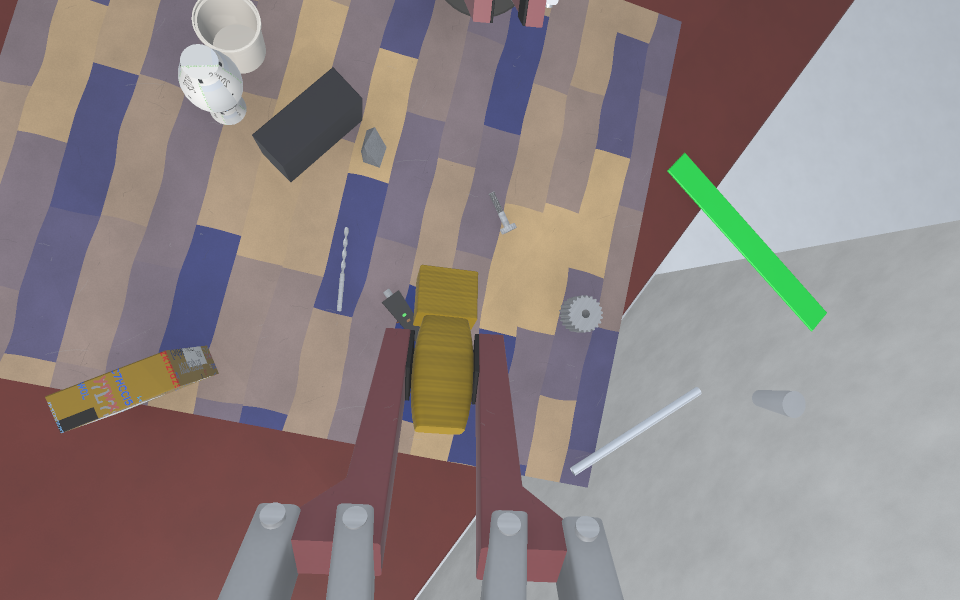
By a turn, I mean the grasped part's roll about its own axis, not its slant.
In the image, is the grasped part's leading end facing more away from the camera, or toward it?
away
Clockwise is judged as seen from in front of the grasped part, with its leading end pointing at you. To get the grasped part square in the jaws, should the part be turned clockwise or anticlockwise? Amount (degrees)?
8 degrees clockwise
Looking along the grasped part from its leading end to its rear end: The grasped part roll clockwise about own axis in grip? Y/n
no
